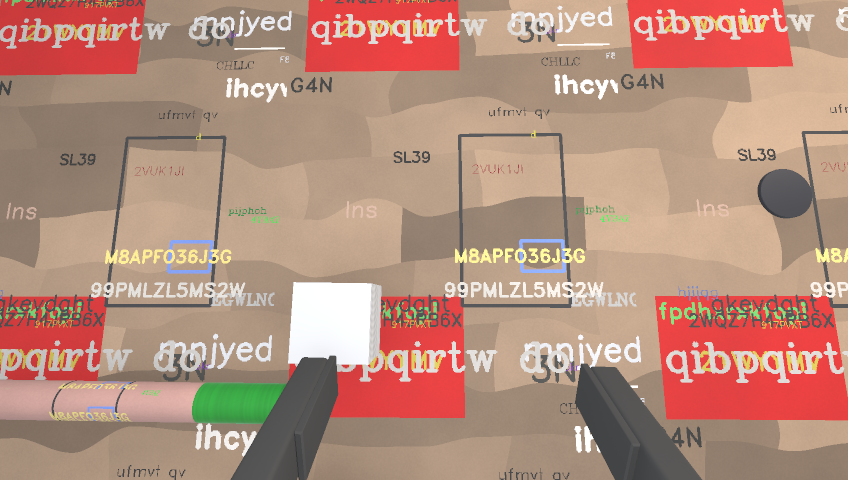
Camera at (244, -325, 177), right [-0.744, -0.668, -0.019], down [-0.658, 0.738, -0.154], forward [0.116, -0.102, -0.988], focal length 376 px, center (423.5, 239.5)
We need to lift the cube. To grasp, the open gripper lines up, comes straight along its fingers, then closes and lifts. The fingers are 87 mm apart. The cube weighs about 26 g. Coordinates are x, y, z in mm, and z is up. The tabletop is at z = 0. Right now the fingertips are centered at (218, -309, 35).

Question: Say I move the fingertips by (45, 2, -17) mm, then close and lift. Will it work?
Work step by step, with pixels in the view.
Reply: Open fingertips: (266, 297) and (473, 302)
Their height above the table: 18 mm
Way in: clear.
The fingers overlap it by 18 mm from their tips.
Width at the pads: 29 mm
Once gripped, the pads press on it head-on.
Weight: about 26 g
Center of mass: (339, 320)
The pads can hold that.
Answer: Yes

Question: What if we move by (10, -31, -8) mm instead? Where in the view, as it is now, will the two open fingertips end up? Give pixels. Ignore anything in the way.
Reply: (378, 292) and (598, 298)

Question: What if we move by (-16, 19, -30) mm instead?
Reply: (350, 421) and (552, 429)
